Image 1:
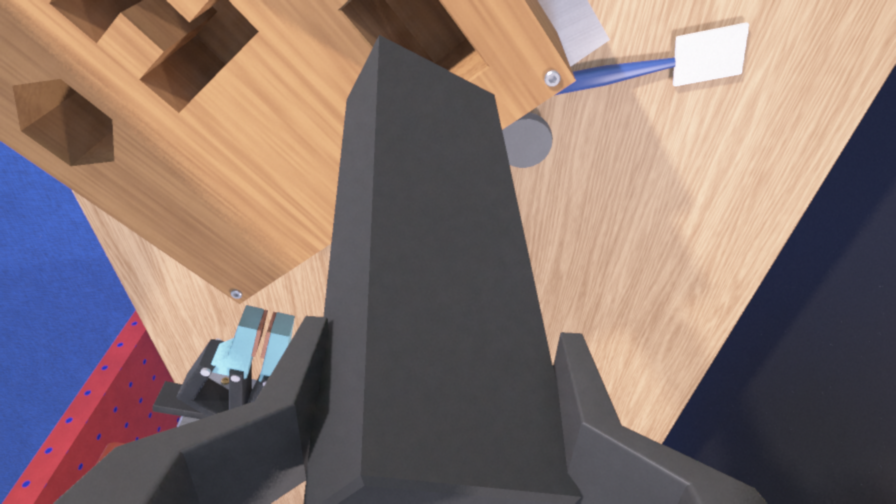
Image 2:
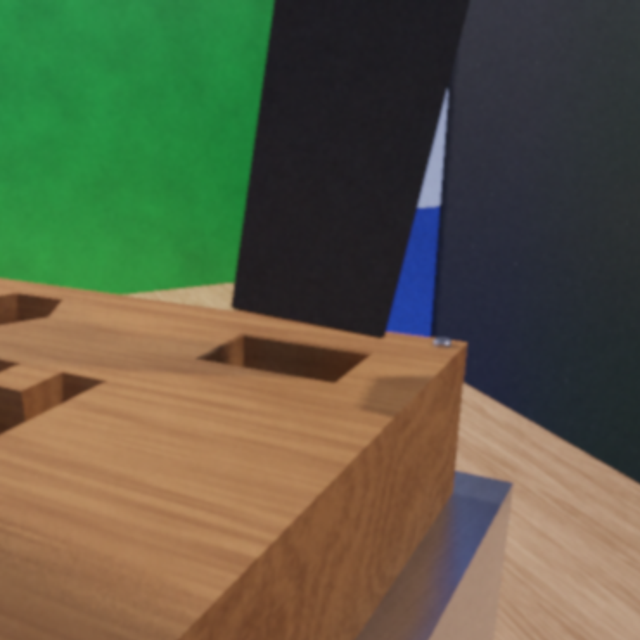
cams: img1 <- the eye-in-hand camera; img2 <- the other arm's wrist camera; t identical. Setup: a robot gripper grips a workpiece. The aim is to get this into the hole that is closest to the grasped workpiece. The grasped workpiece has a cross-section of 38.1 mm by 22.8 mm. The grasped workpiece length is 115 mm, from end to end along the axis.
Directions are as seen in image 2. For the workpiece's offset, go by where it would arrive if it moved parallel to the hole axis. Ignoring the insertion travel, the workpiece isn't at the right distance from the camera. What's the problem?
It's too close to the camera.
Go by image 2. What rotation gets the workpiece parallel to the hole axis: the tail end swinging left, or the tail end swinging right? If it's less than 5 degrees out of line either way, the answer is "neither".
Left
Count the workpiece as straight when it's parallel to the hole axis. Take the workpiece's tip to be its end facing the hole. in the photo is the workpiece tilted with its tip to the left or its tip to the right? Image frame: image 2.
left
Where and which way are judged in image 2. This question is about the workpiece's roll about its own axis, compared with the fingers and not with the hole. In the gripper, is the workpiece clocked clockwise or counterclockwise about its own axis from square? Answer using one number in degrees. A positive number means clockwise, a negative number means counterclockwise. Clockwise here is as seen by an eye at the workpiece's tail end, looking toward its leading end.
29
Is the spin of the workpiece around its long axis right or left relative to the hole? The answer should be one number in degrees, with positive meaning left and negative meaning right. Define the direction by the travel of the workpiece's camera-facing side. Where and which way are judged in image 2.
-21
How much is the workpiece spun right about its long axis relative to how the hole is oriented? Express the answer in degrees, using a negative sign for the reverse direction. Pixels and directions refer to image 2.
21
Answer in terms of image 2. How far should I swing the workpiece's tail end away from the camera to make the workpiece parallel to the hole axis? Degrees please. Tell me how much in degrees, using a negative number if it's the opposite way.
6
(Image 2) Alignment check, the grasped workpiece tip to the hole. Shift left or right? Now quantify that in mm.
6.9 mm left
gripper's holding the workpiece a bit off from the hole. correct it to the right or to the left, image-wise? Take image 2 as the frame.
to the left
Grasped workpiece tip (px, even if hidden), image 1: (420, 94)
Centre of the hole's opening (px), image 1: (416, 39)
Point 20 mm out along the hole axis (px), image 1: (409, 63)
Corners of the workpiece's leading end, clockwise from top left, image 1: (381, 37), (489, 93), (453, 142), (351, 96)
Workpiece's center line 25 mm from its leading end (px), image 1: (423, 148)
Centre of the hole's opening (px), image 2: (284, 355)
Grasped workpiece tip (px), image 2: (310, 309)
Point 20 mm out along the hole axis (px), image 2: (284, 284)
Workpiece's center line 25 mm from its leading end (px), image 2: (329, 213)
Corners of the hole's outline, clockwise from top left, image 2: (197, 358), (243, 333), (370, 352), (333, 382)
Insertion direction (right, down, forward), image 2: [0.02, 0.92, 0.40]
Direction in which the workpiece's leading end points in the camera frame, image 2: [-0.14, 0.85, 0.50]
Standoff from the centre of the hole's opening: 15.8 mm
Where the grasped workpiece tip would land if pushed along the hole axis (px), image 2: (310, 366)
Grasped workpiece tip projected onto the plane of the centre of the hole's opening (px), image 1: (424, 74)
